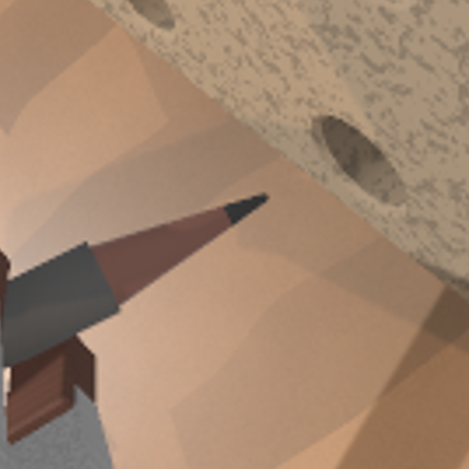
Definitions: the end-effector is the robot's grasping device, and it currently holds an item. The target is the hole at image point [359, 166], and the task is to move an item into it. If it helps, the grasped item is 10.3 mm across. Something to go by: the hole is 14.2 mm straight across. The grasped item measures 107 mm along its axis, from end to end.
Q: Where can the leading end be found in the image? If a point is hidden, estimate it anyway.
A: (267, 196)
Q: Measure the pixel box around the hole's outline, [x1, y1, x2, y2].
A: [316, 121, 402, 211]
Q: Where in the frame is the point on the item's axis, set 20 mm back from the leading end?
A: (130, 263)
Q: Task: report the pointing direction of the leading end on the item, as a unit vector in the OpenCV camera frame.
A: [0.90, -0.44, 0.03]
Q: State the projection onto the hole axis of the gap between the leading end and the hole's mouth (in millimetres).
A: 6.7
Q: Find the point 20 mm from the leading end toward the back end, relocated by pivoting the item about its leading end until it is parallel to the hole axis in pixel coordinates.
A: (157, 297)
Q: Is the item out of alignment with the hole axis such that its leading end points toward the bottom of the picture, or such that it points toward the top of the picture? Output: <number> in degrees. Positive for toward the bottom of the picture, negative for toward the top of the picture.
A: 17
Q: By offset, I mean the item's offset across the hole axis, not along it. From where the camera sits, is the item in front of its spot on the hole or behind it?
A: behind
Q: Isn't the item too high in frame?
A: Yes
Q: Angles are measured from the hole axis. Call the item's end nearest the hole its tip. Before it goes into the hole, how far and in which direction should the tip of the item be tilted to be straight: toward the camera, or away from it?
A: 8° away from the camera
